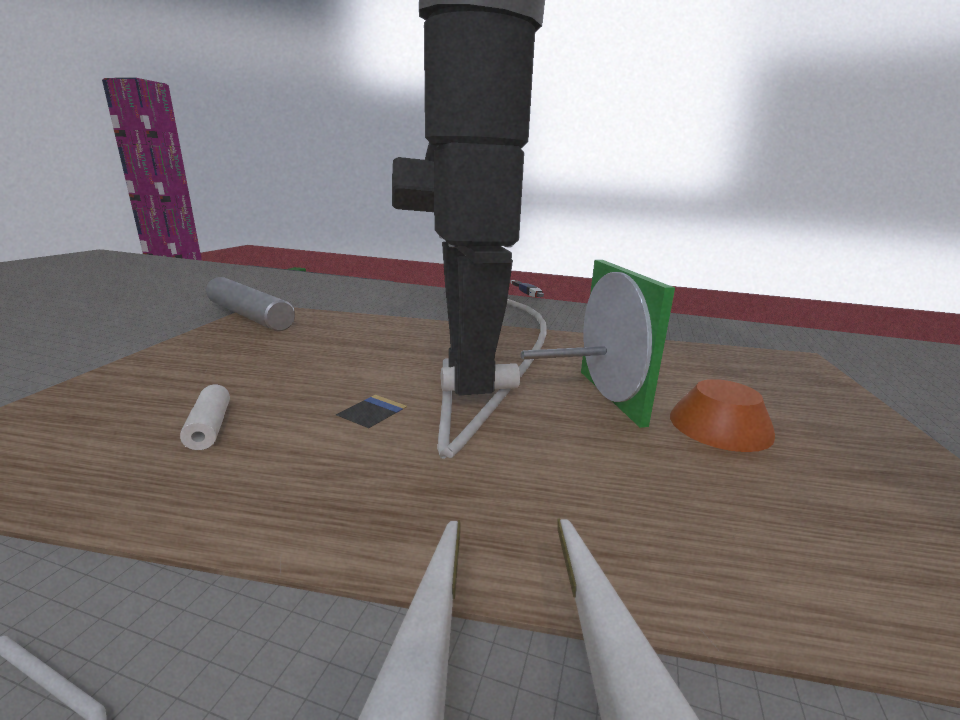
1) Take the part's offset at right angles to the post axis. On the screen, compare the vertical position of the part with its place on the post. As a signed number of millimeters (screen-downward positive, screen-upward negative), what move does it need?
-13.0 mm

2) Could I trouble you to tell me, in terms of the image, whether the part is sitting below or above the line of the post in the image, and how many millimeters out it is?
Below, 13.0 mm

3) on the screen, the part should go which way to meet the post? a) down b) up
b

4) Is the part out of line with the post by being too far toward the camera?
No

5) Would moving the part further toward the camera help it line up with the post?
Yes
